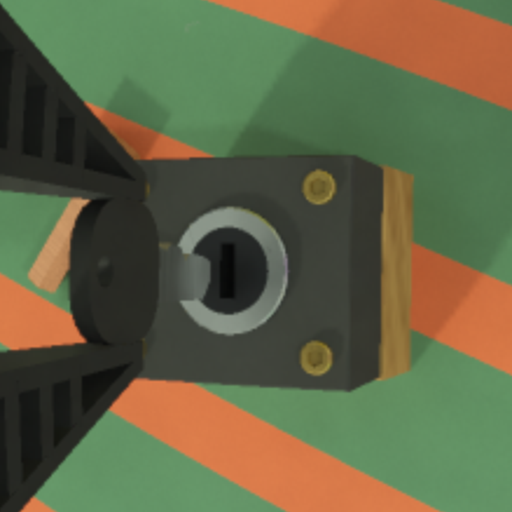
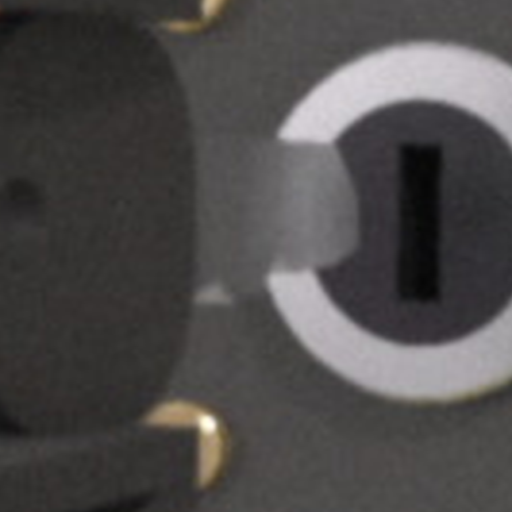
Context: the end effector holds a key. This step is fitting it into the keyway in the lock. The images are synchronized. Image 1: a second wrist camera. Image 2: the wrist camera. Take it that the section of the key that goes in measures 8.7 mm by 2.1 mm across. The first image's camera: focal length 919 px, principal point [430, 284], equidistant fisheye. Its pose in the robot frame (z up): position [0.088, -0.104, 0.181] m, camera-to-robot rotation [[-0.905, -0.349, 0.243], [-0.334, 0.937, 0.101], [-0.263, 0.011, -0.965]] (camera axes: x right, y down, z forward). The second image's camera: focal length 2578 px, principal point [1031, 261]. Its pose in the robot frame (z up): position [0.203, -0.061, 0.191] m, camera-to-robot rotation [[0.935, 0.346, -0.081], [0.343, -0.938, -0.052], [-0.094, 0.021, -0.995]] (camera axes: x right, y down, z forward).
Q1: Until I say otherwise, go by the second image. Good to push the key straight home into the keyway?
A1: Yes. It's lined up and straight, so slide it straight in.
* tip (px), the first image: [204, 270]
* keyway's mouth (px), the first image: [227, 270]
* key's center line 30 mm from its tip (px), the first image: [109, 271]
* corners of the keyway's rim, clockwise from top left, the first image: [220, 242], [235, 242], [234, 298], [219, 298]
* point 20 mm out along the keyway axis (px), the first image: [175, 270]
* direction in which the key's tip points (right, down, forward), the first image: [0.18, -0.02, 0.98]
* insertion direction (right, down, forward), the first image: [0.18, -0.01, 0.98]
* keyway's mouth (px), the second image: [419, 223]
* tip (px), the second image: [340, 222]
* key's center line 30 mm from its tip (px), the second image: [37, 223]
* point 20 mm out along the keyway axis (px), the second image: [259, 224]
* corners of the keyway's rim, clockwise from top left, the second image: [399, 143], [442, 143], [440, 302], [397, 301]
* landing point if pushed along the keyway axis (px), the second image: [415, 222]
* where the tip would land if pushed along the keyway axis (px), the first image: [229, 270]

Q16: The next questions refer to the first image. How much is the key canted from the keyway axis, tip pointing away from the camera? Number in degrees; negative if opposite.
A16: 0
